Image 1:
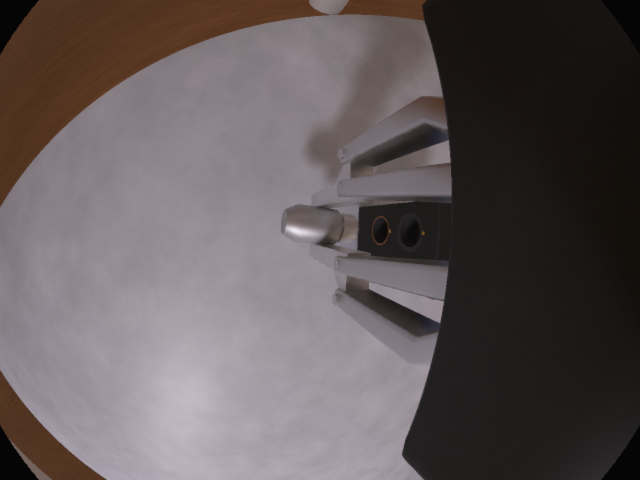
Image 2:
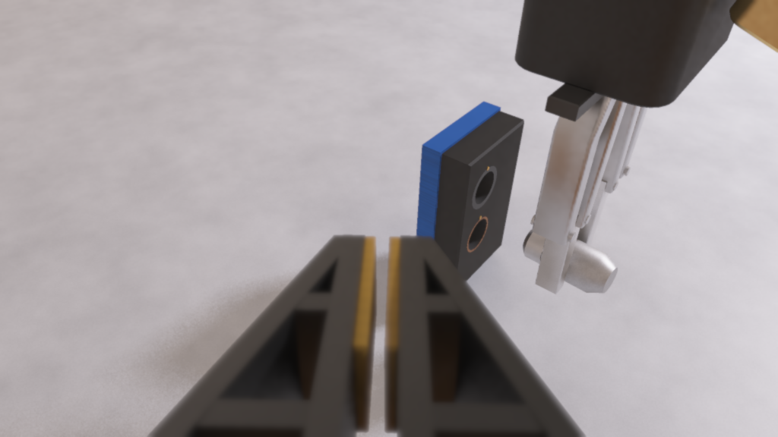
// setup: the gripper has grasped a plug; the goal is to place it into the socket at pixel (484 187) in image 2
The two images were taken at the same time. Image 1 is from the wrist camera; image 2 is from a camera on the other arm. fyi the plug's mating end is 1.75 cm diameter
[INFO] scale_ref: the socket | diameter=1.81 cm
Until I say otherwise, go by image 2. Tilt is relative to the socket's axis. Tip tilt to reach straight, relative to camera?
3.9° toward the camera.

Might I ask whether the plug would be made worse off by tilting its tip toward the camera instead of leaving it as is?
No

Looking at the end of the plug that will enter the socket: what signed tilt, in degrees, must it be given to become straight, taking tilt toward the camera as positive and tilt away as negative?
3.9°

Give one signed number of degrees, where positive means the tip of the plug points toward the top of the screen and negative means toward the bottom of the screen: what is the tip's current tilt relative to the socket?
2.0

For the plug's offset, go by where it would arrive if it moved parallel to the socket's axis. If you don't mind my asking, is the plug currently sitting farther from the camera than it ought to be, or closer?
farther

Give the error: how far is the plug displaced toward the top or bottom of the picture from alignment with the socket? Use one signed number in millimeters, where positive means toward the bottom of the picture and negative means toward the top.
+14 mm

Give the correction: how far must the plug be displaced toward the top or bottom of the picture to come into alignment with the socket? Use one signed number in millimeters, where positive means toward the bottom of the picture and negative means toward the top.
-14 mm

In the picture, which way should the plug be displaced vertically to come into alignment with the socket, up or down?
Up
